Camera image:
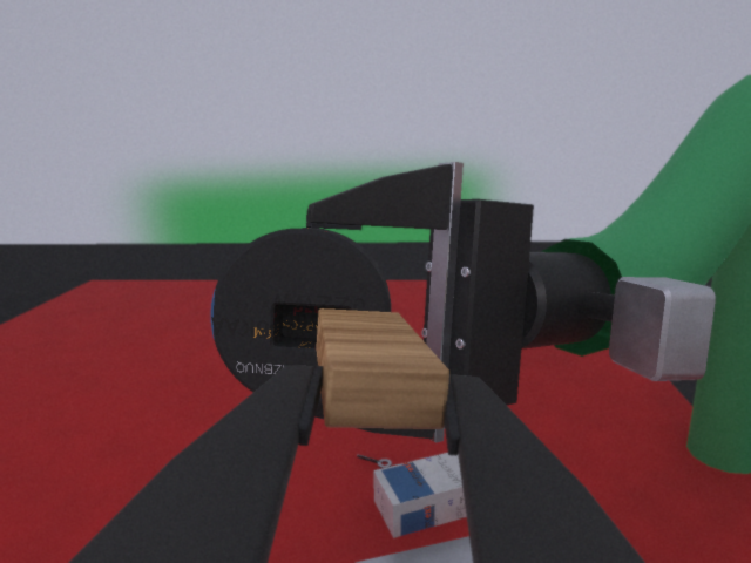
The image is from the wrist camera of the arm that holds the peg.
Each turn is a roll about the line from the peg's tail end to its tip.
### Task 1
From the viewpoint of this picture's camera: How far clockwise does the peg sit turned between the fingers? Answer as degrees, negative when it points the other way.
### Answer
2
